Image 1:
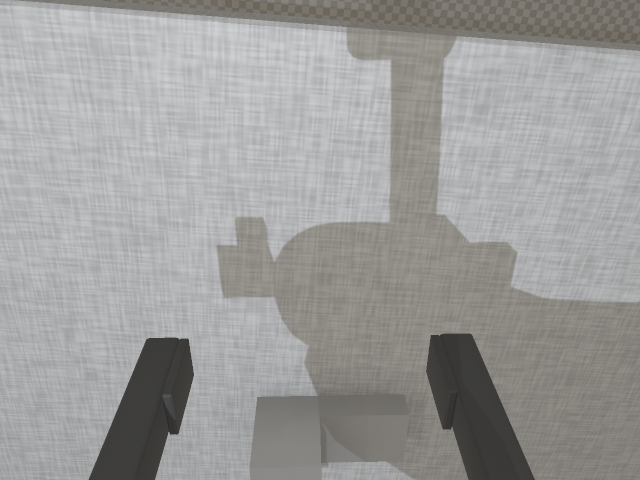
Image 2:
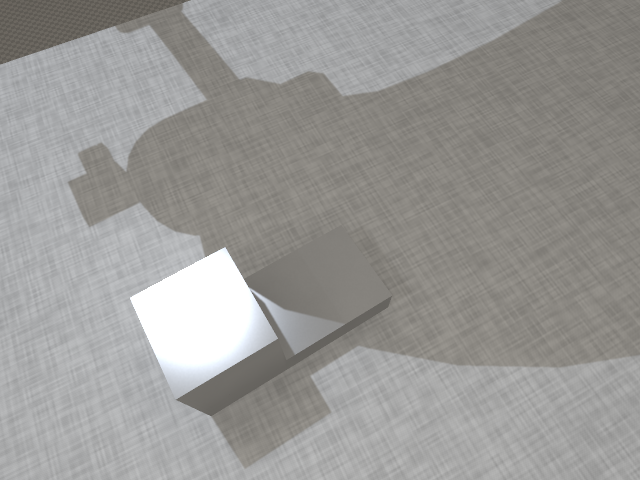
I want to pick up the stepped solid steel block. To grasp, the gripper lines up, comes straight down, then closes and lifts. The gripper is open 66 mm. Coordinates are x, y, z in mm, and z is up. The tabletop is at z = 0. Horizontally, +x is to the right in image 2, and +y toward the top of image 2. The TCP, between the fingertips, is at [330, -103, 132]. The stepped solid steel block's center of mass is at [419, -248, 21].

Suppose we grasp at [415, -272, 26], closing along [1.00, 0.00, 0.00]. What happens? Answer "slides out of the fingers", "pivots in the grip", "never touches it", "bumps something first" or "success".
slides out of the fingers
